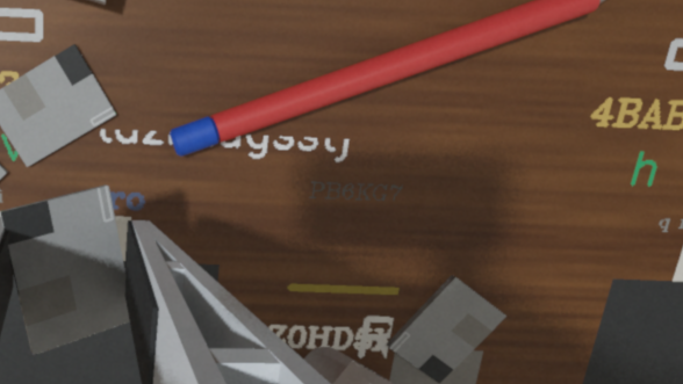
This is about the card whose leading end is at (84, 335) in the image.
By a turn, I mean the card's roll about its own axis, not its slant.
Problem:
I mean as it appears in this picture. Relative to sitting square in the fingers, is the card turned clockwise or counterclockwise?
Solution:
counterclockwise
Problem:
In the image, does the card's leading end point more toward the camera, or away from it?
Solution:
away
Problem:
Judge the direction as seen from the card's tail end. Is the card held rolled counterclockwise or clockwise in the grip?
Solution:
counterclockwise
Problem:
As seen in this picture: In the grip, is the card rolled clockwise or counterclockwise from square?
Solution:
counterclockwise
